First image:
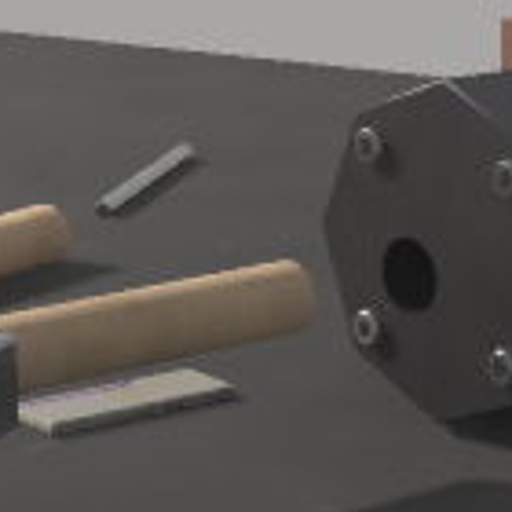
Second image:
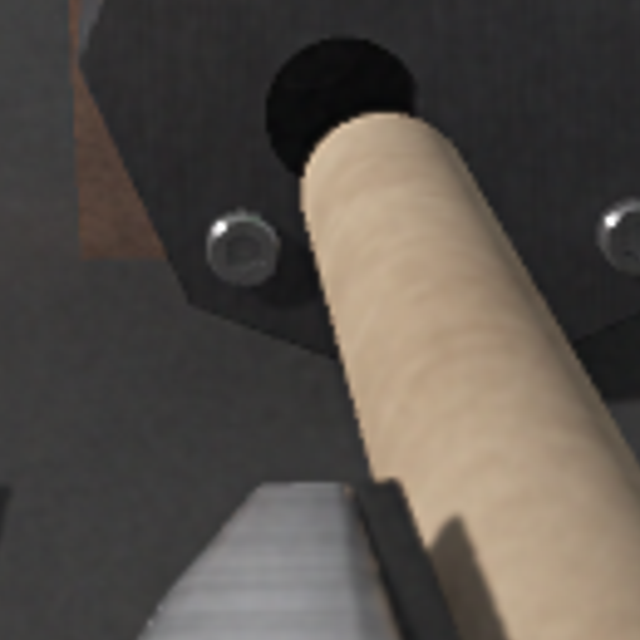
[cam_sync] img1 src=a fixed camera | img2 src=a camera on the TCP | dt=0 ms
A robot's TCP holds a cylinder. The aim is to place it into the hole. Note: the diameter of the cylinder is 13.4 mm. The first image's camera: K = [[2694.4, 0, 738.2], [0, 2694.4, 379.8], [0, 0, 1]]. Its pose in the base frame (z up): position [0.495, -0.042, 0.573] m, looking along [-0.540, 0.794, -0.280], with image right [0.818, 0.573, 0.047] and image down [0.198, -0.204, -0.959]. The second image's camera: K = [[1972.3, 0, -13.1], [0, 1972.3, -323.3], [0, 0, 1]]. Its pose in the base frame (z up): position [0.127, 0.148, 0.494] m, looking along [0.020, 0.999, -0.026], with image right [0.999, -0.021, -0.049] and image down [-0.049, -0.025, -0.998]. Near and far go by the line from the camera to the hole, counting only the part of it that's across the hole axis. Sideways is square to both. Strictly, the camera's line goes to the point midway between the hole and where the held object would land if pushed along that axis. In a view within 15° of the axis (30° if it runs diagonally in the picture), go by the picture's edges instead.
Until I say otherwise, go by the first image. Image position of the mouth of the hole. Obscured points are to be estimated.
(409, 276)

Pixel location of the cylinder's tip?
(291, 296)

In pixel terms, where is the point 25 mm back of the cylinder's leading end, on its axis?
(181, 319)

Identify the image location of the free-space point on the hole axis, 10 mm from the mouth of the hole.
(370, 284)

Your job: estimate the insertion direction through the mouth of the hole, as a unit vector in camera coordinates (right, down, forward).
[0.64, -0.19, 0.75]

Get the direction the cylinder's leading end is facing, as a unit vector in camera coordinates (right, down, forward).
[0.65, -0.18, 0.73]

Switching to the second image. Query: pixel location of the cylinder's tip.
(386, 196)

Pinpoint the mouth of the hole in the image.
(344, 115)

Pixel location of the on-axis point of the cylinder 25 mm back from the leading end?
(430, 304)

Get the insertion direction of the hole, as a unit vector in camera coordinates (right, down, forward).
[0.06, -0.03, 1.00]

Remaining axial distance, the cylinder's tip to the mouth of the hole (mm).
29.3 mm

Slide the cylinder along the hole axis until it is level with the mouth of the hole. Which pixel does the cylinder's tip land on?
(343, 106)

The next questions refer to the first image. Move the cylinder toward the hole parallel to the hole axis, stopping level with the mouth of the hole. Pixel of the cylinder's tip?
(409, 271)

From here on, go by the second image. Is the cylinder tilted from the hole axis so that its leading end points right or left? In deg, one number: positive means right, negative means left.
1

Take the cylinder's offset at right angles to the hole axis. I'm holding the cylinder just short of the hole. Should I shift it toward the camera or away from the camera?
I should shift it away from the camera.

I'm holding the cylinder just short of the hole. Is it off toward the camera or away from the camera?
It's off toward the camera.

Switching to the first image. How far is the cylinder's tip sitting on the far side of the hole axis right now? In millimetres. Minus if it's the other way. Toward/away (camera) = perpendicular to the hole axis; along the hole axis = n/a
-0.2
